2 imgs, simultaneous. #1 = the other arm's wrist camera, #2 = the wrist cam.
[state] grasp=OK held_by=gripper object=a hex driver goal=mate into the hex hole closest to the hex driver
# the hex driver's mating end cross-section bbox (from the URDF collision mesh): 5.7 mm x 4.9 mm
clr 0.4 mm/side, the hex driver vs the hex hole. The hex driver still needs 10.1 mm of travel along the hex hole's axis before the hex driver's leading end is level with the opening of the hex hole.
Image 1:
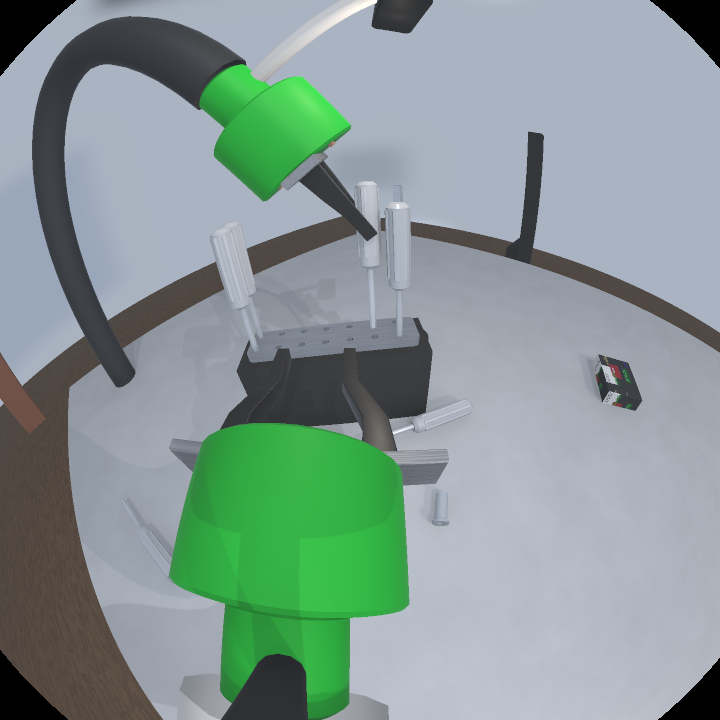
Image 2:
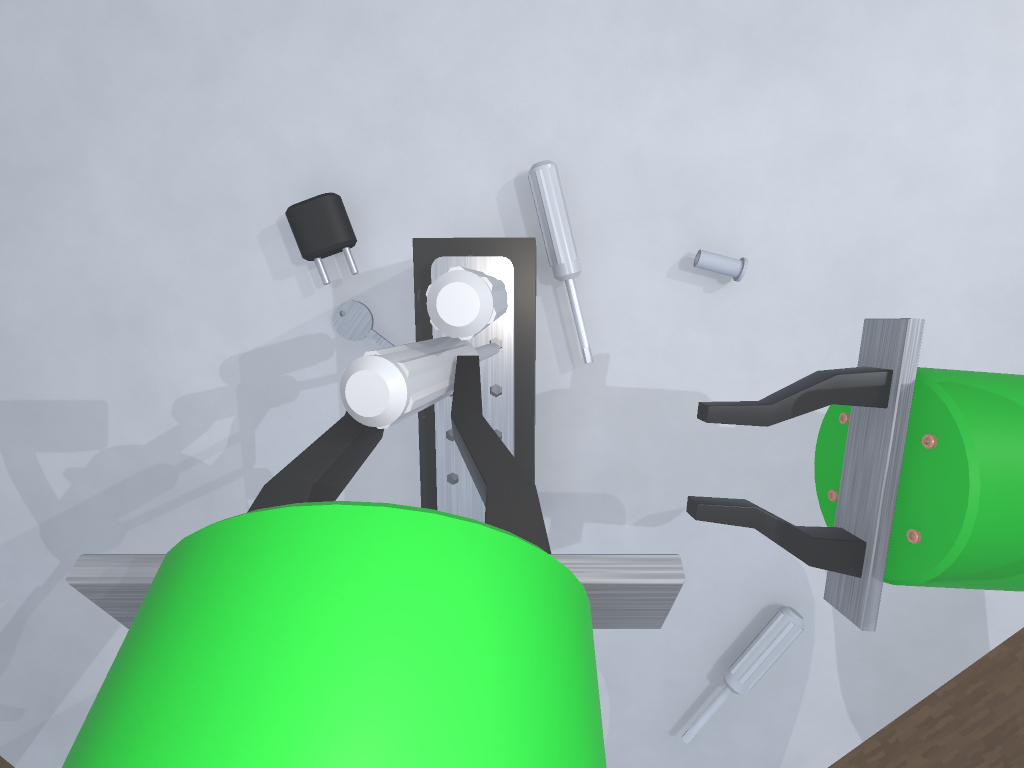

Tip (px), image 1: [373, 327]
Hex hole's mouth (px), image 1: [374, 336]
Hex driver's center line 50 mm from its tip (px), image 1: [370, 270]
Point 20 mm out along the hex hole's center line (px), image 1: [373, 317]
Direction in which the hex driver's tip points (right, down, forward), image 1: [0.05, 0.86, 0.51]
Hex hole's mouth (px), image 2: [495, 344]
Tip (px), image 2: [494, 348]
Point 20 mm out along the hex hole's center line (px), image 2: [491, 349]
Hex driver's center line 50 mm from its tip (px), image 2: [460, 360]
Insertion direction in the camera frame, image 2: [0.05, -0.18, 0.98]
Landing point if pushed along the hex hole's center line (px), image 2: [495, 346]
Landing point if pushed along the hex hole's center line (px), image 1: [373, 337]

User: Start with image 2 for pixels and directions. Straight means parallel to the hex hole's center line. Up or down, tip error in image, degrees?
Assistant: Down 2°

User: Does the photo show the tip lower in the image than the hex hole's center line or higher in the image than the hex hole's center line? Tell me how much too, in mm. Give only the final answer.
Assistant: Lower, 1.0 mm

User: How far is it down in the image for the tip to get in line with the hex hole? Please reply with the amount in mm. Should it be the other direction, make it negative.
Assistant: -1.0

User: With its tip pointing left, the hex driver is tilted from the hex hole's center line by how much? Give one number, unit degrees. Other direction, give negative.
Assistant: -9

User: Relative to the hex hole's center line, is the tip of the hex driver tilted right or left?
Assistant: Right
